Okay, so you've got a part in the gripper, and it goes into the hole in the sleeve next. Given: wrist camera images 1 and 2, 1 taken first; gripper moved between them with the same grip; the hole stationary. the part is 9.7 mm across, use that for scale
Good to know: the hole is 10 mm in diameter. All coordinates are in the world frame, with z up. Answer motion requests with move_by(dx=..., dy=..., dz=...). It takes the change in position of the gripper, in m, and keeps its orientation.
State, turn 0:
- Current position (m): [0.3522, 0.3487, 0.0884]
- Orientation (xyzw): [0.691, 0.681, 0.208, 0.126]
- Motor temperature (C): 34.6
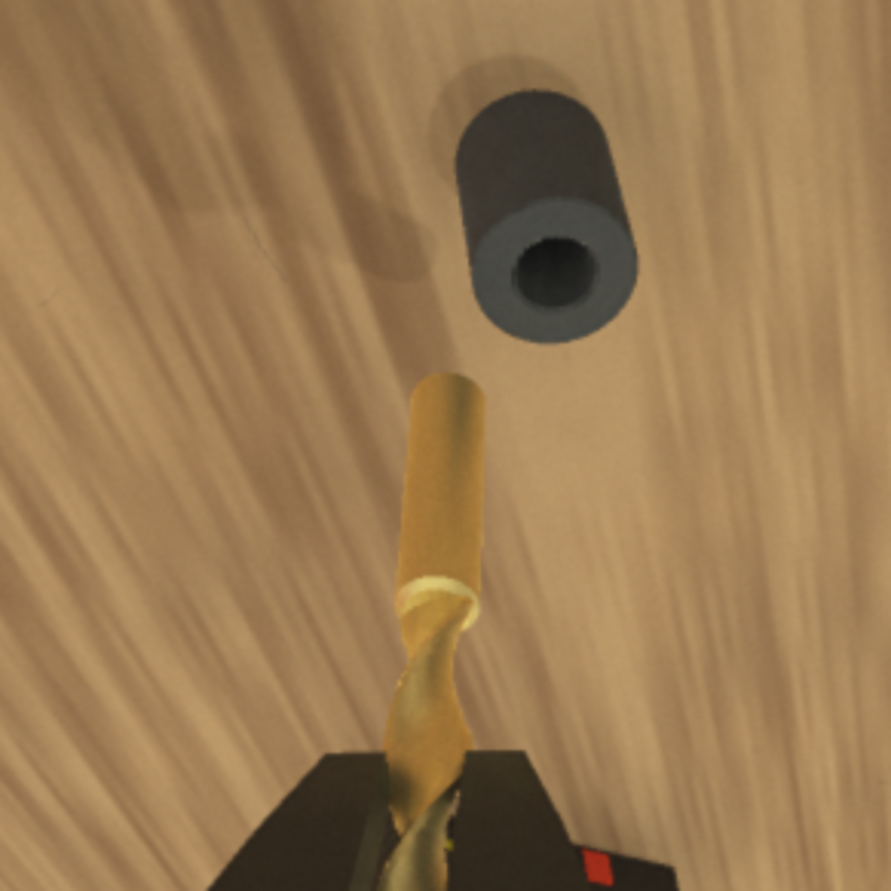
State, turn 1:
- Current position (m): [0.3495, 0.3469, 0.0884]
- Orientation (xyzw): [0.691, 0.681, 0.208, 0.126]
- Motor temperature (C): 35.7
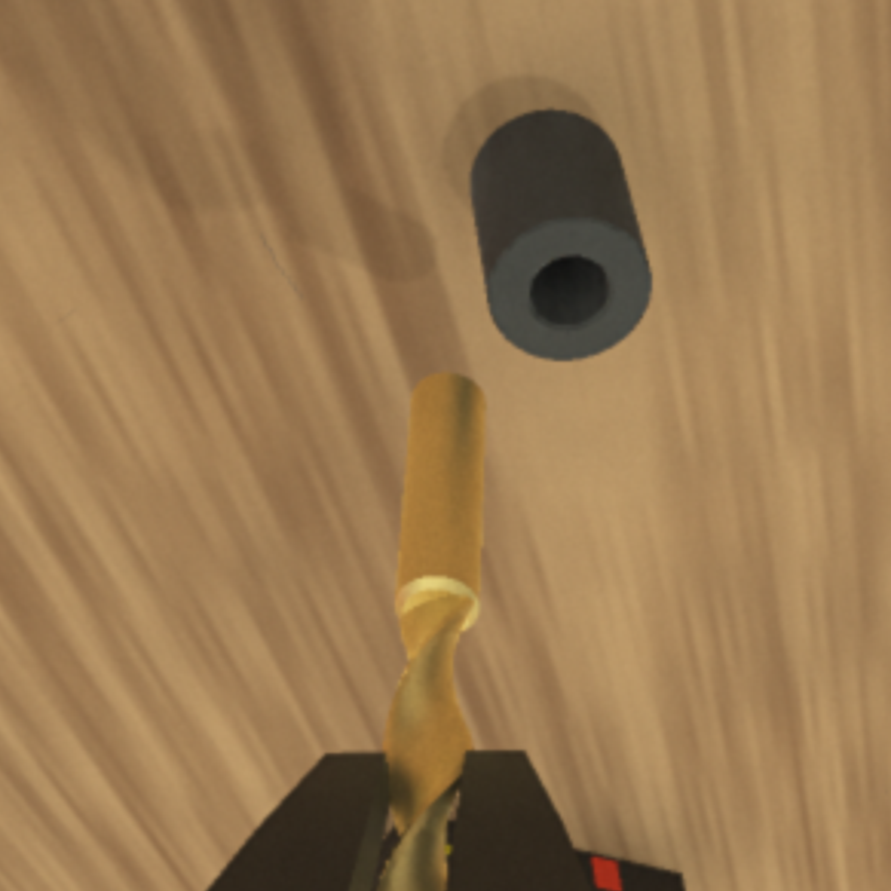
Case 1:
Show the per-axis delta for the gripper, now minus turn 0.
[-0.0027, -0.0018, 0.0000]
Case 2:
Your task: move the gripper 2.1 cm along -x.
move_by(dx=-0.0210, dy=0.0000, dz=0.0000)
